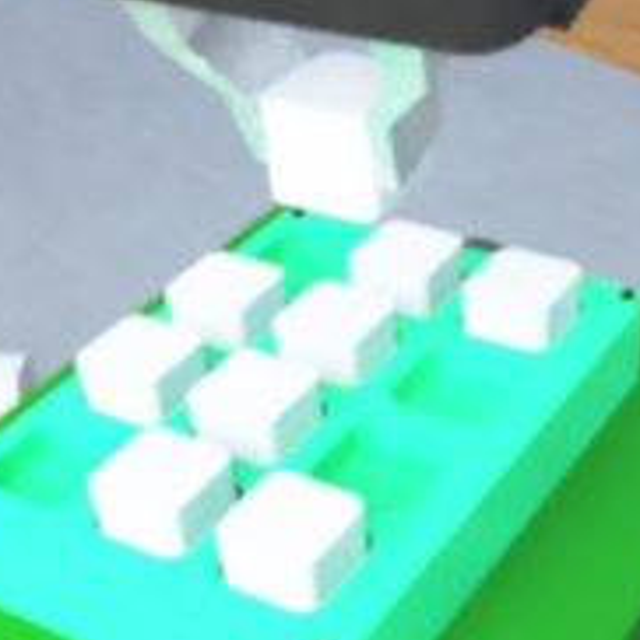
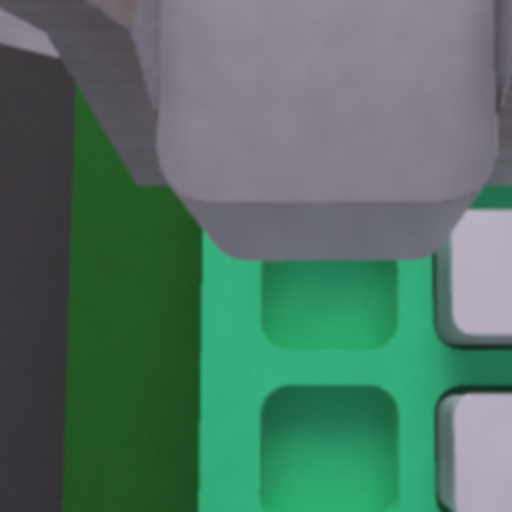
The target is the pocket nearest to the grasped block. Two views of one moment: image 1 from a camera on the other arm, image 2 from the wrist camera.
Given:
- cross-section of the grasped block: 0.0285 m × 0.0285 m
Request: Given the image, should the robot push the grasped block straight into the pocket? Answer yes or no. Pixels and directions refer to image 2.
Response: No. Move the grasped block 1.8 mm toward the bottom of the picture. Then guide it straight in.
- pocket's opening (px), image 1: (381, 462)
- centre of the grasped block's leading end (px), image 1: (353, 182)
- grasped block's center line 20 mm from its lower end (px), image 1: (346, 96)
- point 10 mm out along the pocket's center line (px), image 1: (379, 434)
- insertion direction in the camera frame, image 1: [0.07, 0.72, 0.69]
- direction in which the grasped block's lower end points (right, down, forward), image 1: [0.06, 0.72, 0.69]
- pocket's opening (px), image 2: (329, 282)
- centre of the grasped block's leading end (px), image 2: (329, 142)
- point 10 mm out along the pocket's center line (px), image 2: (329, 274)
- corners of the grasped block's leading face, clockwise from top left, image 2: (210, 27), (447, 25), (451, 260), (207, 261)
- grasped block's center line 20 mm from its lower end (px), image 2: (327, 54)
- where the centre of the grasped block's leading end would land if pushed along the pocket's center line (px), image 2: (328, 274)
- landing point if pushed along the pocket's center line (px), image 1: (379, 466)

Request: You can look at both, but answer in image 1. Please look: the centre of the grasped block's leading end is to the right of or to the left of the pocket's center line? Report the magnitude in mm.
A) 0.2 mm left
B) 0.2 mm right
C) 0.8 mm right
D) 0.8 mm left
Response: D

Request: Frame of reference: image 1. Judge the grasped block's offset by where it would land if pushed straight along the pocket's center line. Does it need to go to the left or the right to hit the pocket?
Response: right
